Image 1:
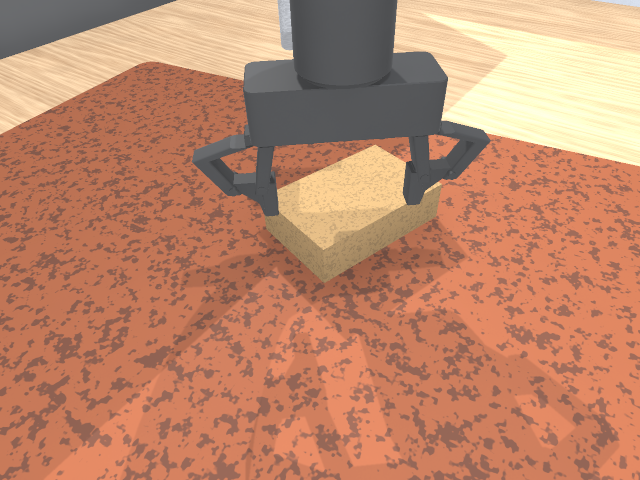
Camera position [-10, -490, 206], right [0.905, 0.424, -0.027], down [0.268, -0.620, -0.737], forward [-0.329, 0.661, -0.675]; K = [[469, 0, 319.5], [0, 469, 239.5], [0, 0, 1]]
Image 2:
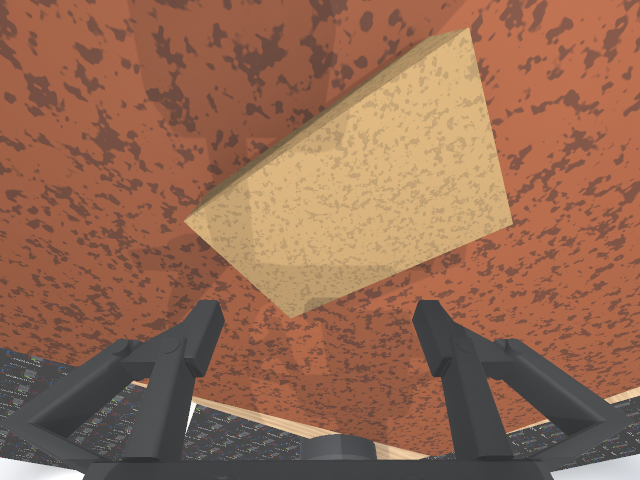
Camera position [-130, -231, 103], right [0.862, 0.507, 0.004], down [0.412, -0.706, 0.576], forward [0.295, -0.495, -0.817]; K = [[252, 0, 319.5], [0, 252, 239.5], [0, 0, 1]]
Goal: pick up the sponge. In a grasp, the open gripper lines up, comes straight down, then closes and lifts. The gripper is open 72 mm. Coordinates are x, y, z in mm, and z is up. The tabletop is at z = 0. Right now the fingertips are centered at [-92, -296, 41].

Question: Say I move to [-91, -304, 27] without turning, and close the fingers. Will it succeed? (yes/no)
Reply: no

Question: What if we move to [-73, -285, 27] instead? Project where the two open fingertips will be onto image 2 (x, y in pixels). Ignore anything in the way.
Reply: [283, 284] and [455, 284]

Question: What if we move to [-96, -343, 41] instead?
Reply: [182, 365] and [338, 364]
